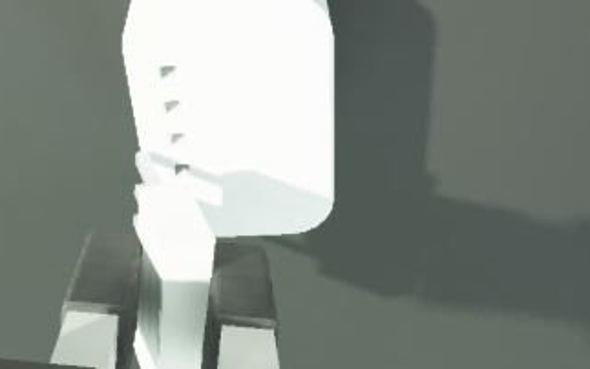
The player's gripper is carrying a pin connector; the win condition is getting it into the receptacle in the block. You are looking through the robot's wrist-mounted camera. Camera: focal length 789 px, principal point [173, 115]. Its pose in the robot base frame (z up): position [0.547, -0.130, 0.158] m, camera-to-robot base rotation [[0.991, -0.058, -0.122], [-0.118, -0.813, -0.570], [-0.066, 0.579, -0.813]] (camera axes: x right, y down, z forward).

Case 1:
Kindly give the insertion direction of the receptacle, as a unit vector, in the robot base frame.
[0.00, 0.00, -1.00]
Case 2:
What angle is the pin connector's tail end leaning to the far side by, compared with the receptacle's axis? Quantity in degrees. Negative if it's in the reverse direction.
-5
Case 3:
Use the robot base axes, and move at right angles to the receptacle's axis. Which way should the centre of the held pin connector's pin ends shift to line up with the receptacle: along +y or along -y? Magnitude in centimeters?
1.8 cm +y
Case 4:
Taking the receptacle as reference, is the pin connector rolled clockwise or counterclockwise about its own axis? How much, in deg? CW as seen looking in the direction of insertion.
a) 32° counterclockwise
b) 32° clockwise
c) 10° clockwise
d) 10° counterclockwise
c
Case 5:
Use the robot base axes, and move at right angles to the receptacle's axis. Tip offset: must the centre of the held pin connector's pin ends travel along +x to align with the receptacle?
yes
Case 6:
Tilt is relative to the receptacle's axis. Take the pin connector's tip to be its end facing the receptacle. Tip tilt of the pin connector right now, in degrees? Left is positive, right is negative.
+20°
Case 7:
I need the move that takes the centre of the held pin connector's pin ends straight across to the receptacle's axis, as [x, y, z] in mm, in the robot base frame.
[10.2, 18.1, 0.0]
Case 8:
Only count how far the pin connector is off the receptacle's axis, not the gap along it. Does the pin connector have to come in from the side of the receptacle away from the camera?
Yes
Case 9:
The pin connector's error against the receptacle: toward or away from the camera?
Away
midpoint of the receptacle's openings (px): [177, 141]
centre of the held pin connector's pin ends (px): [139, 218]
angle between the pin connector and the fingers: 26°
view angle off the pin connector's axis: 42°
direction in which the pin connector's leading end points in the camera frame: [-0.28, -0.52, 0.80]
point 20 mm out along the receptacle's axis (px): [170, 207]
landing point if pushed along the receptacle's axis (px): [140, 210]
